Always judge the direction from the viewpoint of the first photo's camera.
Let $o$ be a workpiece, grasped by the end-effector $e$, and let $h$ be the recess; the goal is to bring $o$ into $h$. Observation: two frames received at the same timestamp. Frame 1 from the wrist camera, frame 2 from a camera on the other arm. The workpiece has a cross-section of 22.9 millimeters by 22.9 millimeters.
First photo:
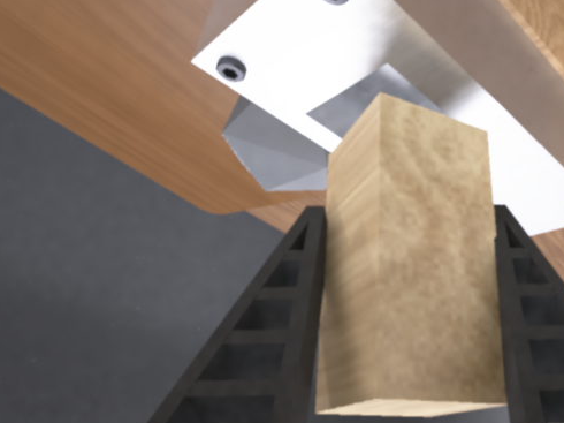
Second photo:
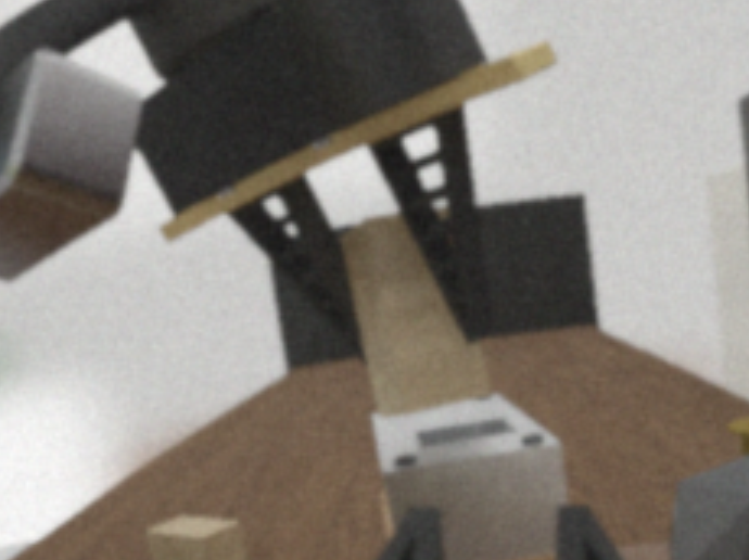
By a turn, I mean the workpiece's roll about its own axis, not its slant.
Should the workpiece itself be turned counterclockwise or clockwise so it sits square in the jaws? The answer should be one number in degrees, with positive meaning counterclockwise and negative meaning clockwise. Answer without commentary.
30
